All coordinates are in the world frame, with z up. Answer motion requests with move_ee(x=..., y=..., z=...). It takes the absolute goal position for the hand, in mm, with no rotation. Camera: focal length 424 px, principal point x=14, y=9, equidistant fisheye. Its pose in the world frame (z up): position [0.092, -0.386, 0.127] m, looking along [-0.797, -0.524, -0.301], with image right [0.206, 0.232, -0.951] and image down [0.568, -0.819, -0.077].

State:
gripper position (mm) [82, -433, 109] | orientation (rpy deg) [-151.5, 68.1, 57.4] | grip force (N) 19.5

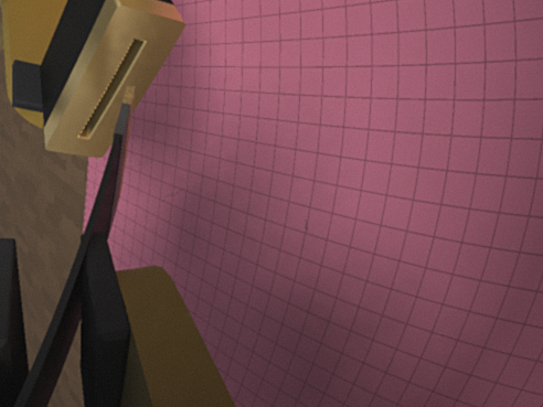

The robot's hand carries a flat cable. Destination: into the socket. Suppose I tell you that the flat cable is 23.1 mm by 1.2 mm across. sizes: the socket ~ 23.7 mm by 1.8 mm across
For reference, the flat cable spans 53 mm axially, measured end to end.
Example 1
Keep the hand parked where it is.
move_ee(x=82, y=-433, z=109)
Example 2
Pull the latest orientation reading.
[-151.5, 68.1, 57.4]
